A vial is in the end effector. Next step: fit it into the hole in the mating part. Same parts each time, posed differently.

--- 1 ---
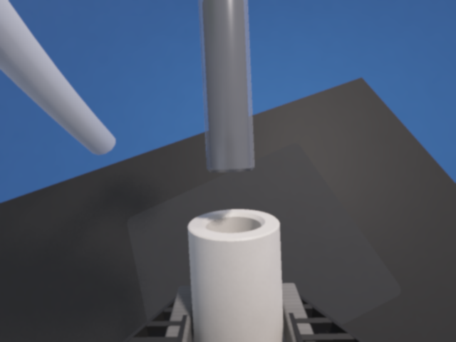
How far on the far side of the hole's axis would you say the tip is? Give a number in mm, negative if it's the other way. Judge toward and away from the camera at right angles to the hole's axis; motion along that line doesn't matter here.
0
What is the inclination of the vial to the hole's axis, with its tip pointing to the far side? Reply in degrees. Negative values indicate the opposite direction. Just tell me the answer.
0

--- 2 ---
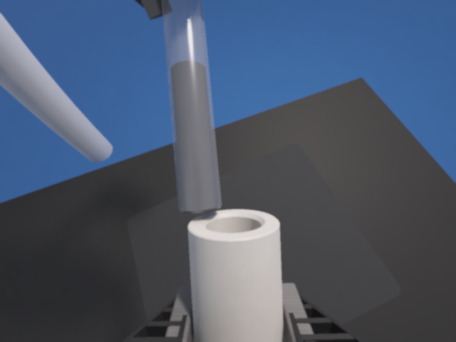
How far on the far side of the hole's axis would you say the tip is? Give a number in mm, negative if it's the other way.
8
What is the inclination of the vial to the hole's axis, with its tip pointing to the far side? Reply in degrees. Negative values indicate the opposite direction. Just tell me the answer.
-6

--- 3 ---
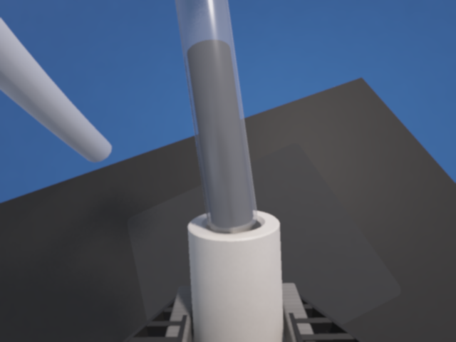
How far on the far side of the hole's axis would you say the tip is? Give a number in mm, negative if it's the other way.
-5
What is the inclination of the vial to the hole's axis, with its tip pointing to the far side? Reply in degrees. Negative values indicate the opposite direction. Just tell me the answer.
-1

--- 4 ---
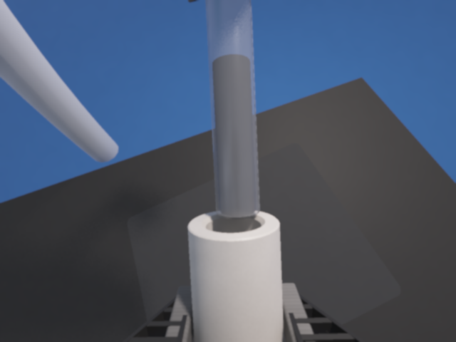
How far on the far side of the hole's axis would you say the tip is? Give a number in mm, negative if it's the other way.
6
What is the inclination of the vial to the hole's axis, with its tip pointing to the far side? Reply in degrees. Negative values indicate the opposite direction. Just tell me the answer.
0
